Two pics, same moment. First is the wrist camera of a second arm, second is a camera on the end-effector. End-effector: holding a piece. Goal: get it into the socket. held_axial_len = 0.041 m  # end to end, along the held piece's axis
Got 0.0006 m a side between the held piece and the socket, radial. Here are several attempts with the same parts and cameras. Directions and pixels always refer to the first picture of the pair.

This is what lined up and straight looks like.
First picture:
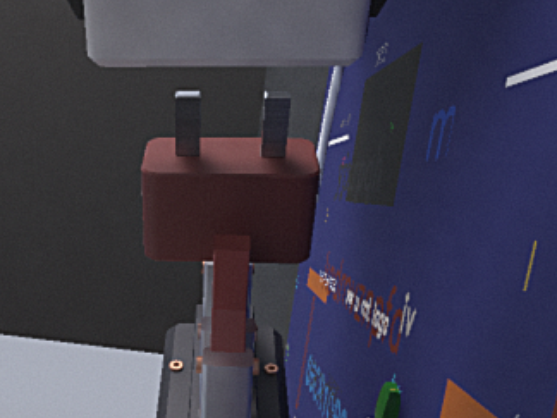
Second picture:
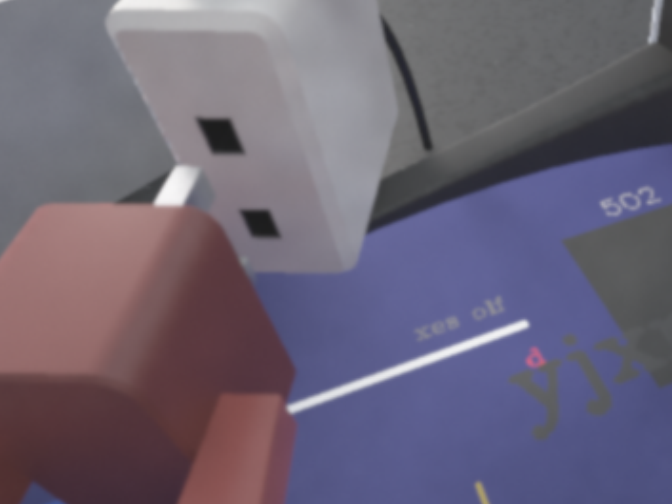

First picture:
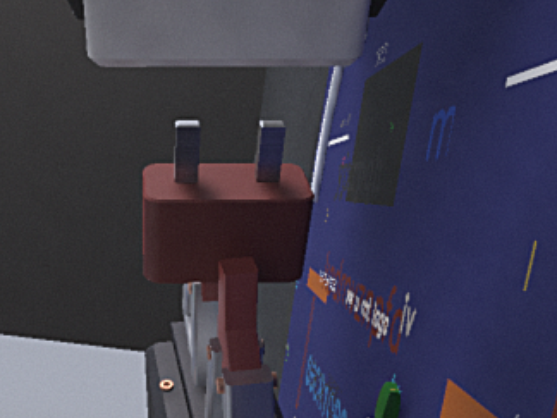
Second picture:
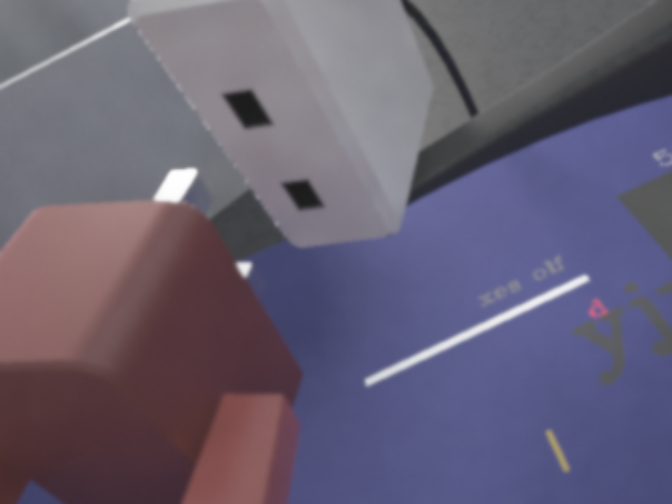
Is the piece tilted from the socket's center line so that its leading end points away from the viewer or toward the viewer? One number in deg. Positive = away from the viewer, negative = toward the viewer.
1
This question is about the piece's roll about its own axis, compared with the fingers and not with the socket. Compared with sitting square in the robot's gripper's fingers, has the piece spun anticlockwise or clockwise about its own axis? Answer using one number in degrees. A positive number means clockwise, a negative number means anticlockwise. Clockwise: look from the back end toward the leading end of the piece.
-5
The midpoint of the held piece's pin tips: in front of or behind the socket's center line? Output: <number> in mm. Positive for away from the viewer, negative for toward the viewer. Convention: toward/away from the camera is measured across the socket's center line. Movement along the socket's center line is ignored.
3.7
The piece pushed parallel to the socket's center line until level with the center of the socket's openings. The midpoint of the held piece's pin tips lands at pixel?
(233, 45)
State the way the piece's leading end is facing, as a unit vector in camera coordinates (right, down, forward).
[0.00, -0.80, -0.60]

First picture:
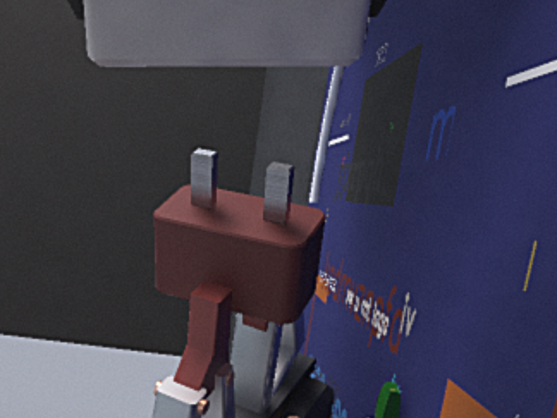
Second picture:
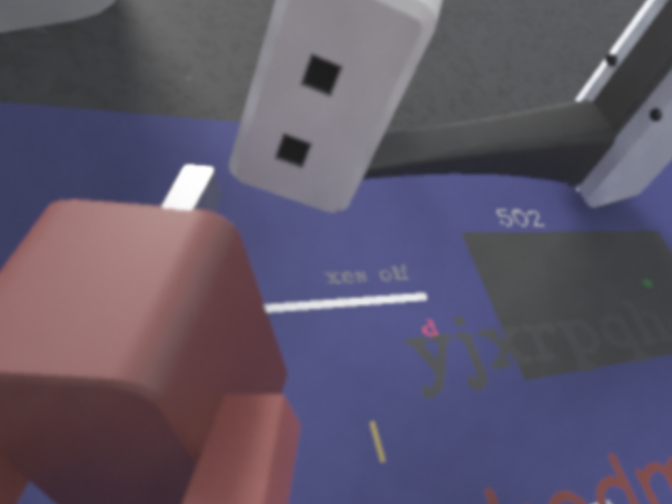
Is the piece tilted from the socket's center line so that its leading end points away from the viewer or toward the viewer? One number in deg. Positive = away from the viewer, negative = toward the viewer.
0
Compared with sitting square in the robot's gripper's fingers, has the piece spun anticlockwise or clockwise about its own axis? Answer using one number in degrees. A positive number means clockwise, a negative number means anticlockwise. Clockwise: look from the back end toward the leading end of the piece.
6
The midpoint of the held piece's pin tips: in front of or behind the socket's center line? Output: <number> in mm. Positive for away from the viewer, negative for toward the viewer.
5.5
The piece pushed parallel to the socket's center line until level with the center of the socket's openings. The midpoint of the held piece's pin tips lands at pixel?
(248, 43)
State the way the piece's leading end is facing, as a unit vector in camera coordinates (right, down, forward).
[-0.03, -0.79, -0.61]
